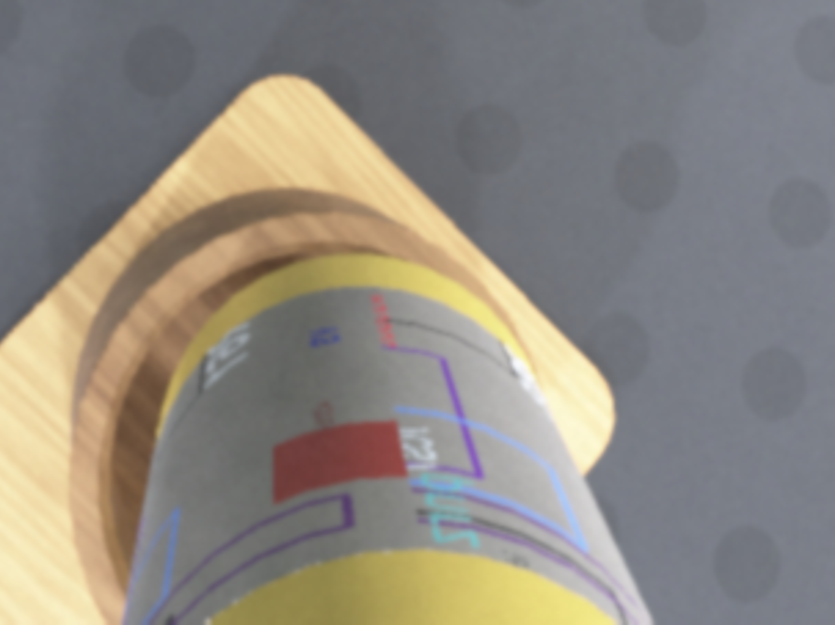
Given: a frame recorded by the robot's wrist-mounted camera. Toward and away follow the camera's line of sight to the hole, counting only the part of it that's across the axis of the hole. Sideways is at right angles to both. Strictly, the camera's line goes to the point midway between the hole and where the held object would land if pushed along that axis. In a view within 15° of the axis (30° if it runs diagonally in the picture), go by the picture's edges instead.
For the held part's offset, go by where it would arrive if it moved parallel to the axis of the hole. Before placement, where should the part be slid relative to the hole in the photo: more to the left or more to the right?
It should be slid more to the left.
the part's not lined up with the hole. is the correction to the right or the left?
to the left
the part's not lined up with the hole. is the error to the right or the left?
to the right
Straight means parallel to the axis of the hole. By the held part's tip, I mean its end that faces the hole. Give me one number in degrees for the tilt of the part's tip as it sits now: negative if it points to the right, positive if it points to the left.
-11°
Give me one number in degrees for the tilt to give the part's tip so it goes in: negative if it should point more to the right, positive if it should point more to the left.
+11°
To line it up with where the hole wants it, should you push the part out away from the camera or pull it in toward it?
Push out
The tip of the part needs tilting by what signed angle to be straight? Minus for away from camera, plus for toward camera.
-3°
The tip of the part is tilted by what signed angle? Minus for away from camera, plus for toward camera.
+3°
